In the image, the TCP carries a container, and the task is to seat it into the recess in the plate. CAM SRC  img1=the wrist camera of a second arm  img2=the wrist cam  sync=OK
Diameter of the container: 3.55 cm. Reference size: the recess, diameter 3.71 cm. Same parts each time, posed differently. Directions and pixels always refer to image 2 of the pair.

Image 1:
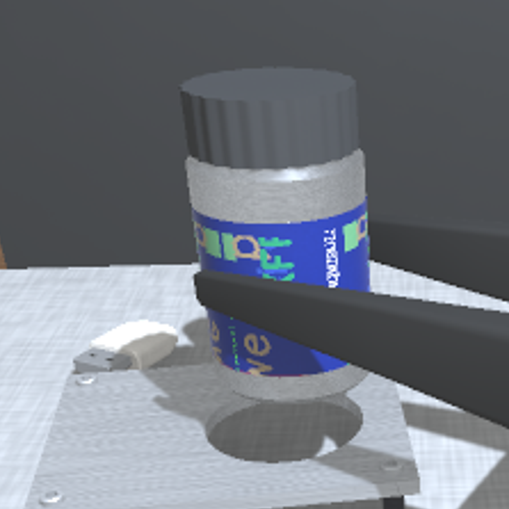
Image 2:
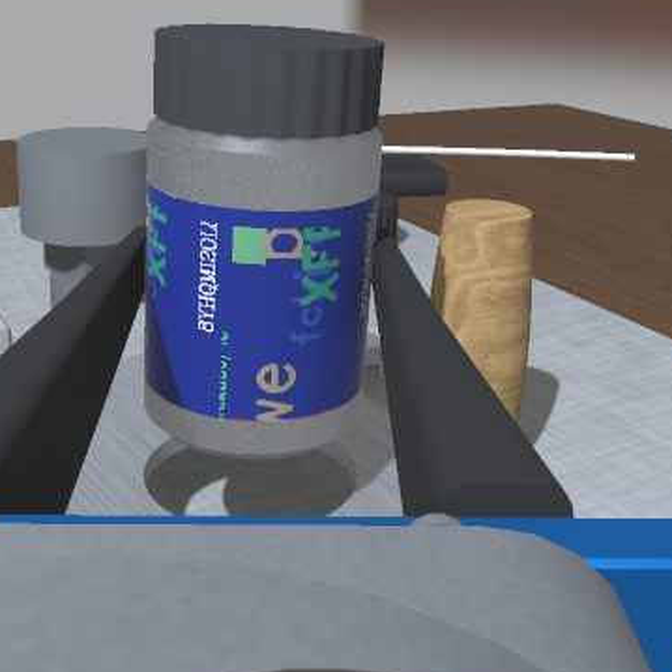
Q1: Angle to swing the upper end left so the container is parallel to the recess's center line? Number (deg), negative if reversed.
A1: 1
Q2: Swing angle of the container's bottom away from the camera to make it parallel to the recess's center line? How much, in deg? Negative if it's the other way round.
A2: 0
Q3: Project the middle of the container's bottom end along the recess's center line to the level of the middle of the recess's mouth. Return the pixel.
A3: [251, 484]
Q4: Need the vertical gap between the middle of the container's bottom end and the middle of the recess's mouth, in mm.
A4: 13.7

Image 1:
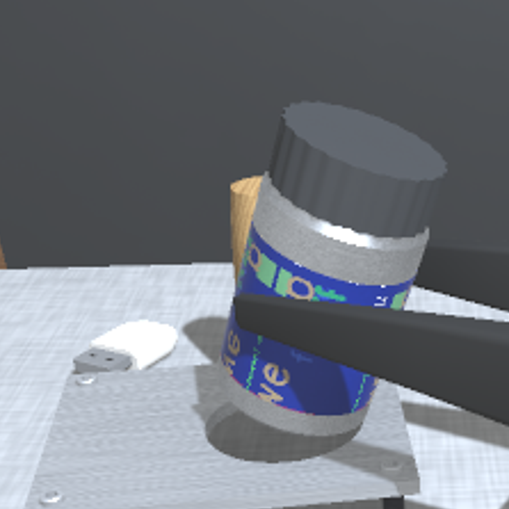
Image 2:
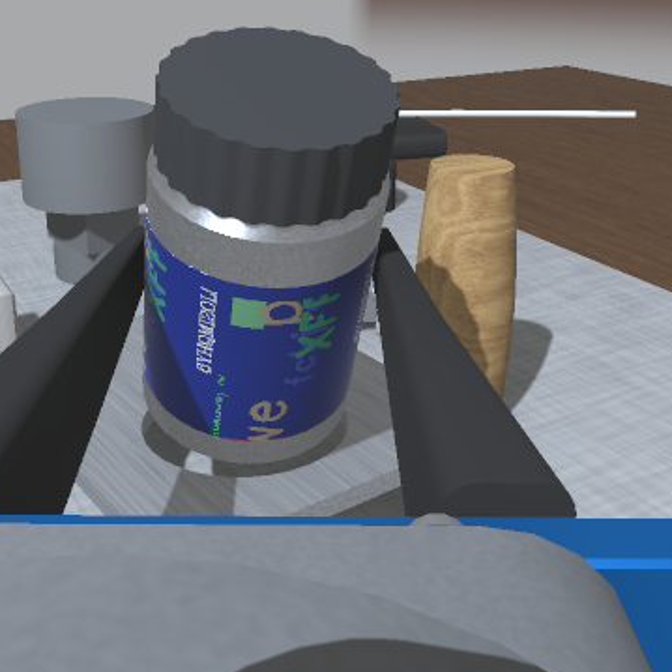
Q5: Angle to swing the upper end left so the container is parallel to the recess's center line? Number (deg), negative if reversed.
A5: 5
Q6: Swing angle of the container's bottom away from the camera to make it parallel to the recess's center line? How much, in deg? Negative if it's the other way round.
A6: -20
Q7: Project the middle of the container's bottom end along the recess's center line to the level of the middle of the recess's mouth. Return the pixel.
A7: [245, 428]
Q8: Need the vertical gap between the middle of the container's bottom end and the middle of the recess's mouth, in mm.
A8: 7.5
